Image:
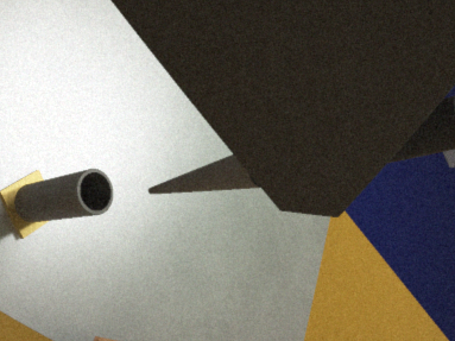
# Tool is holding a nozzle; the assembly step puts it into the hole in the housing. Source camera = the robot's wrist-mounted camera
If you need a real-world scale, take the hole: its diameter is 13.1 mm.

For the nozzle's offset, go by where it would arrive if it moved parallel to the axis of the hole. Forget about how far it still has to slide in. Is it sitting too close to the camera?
No

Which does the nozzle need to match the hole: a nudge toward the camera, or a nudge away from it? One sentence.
It needs a nudge toward the camera.

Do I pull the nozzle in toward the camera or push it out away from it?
Pull it in toward the camera, 3 mm.

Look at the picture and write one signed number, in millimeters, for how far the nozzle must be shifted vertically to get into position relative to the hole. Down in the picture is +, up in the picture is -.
-3 mm

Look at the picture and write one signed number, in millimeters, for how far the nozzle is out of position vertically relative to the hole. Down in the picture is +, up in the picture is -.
+3 mm

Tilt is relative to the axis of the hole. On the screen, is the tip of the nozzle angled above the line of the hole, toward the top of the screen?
No
